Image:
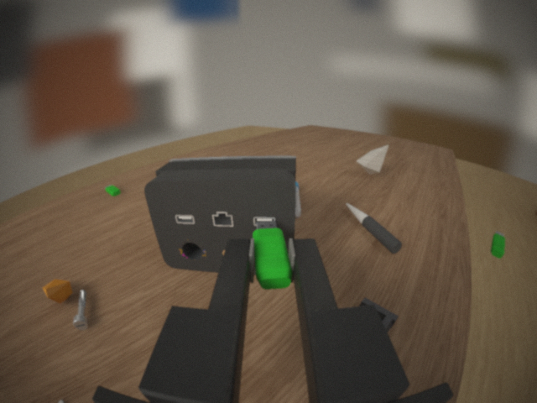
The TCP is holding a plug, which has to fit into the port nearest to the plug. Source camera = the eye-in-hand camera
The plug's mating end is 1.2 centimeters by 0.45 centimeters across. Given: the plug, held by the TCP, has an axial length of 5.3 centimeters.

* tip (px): [265, 224]
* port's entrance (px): [264, 221]
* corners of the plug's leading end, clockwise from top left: [256, 221], [275, 220], [275, 226], [256, 227]
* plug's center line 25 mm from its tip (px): [269, 247]
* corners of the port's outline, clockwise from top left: [254, 218], [273, 218], [274, 225], [255, 224]
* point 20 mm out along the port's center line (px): [261, 239]
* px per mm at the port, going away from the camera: 1.3
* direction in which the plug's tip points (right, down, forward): [-0.09, -0.43, 0.90]
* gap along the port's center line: 3 mm
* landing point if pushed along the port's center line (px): [266, 221]
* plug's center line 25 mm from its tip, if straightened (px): [261, 247]
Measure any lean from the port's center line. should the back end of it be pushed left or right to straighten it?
left
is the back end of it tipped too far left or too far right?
right
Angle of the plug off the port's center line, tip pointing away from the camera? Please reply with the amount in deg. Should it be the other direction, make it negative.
1.6
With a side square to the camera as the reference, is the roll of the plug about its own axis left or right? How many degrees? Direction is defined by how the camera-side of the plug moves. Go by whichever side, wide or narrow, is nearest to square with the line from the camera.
7.3° right
